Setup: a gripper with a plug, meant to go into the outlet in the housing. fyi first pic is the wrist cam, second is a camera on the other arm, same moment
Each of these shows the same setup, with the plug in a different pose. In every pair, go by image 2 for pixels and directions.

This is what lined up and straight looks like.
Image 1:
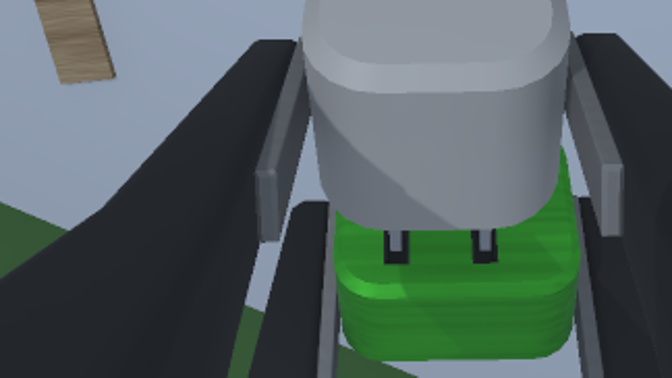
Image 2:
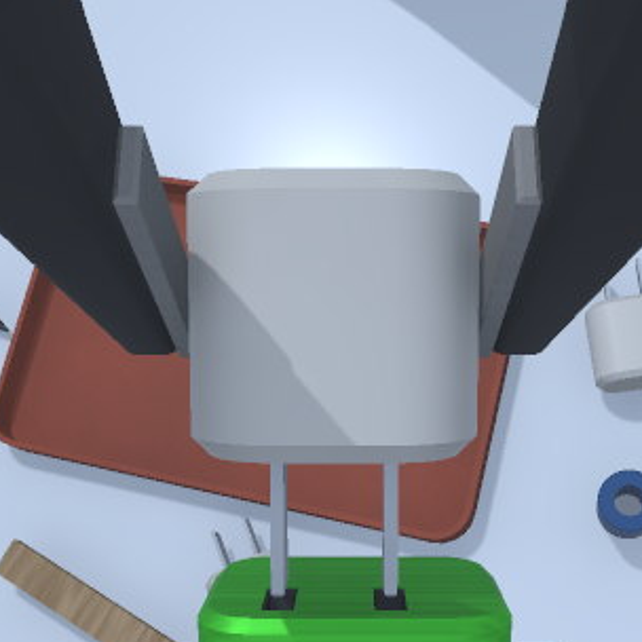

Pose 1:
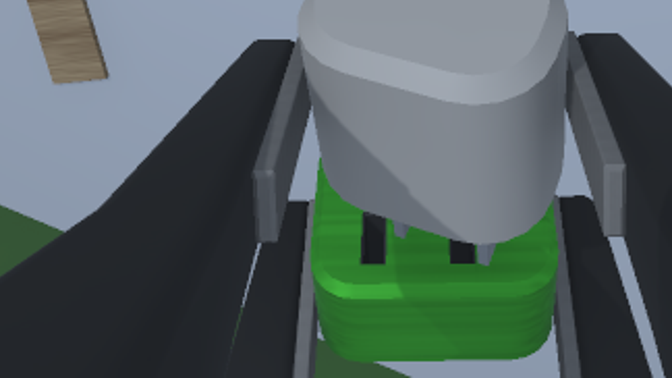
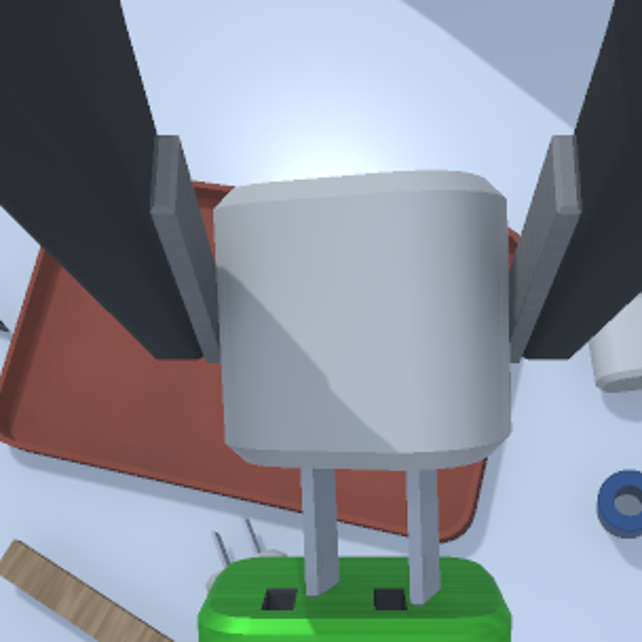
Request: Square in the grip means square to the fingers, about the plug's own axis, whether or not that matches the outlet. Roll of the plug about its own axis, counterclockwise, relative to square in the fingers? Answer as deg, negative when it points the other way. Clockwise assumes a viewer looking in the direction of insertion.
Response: -22
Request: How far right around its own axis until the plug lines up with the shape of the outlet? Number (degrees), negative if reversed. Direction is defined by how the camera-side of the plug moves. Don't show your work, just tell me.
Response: 22
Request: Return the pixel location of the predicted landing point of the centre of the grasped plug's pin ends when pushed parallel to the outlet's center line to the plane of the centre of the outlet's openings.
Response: (373, 598)
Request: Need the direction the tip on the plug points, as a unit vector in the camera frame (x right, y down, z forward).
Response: [0.04, 0.99, 0.11]

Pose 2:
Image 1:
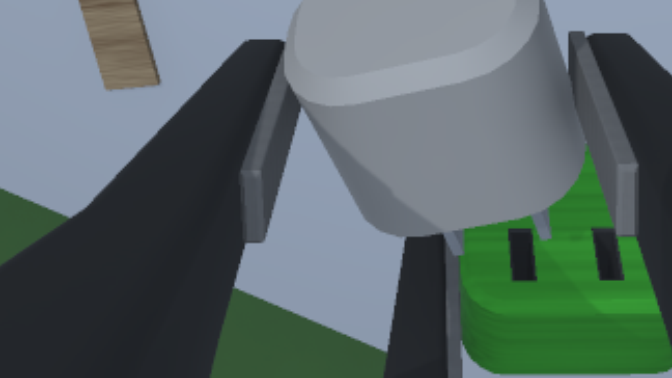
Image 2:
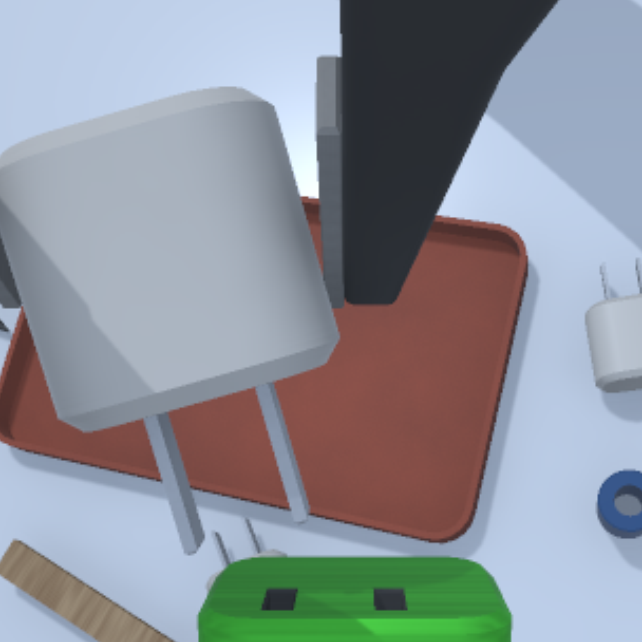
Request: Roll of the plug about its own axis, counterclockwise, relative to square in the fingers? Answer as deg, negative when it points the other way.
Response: 0
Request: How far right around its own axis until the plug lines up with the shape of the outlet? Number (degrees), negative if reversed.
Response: 0
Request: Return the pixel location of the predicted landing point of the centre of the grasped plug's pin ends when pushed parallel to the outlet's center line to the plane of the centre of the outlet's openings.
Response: (250, 601)
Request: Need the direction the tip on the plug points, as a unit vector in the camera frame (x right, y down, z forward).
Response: [0.27, 0.96, 0.10]

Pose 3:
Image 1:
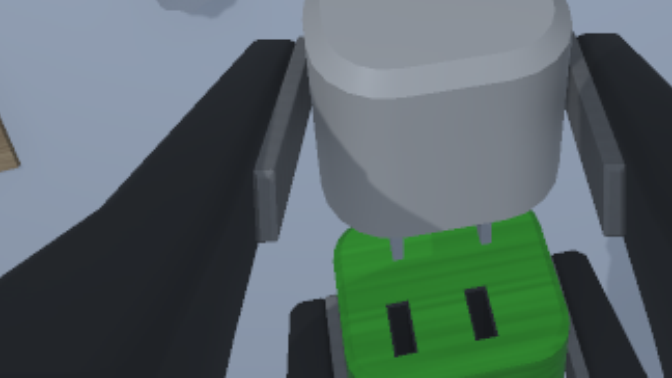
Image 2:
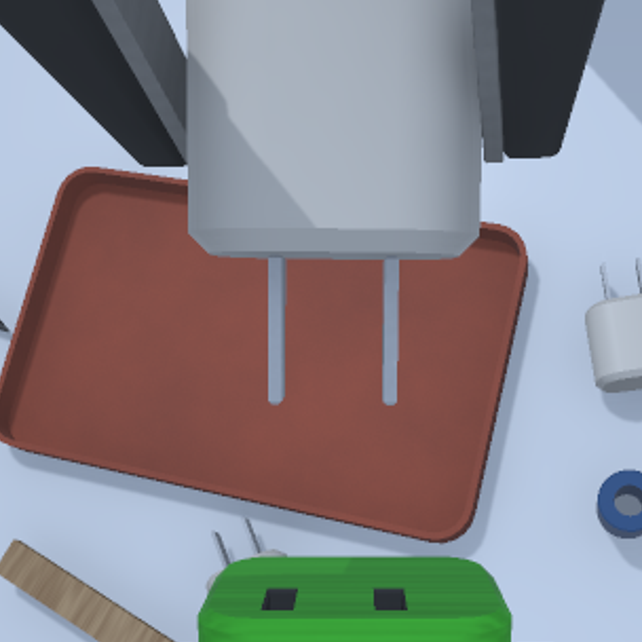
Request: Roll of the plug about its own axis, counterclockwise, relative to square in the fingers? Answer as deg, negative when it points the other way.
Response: 10
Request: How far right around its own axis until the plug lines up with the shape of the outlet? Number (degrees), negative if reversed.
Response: 0
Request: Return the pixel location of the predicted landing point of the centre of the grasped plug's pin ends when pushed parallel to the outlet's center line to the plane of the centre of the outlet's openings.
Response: (333, 598)
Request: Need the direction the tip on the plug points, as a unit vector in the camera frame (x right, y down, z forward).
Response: [-0.01, 0.99, 0.11]
